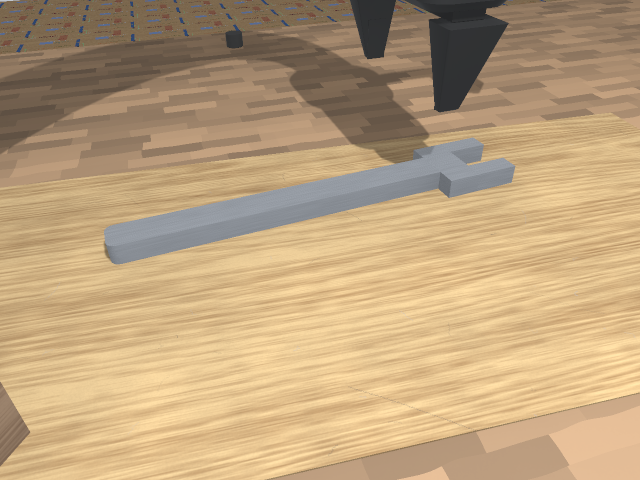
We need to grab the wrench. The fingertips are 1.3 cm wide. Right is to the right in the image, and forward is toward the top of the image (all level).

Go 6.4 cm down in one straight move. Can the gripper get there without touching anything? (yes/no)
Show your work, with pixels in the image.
Path of the gripper's tip: (406, 80) to (398, 167)
Height above the table: 5.5 cm to -0.9 cm
After 4.3 cm, a finger hits the wrench at (444, 171).
Answer: no
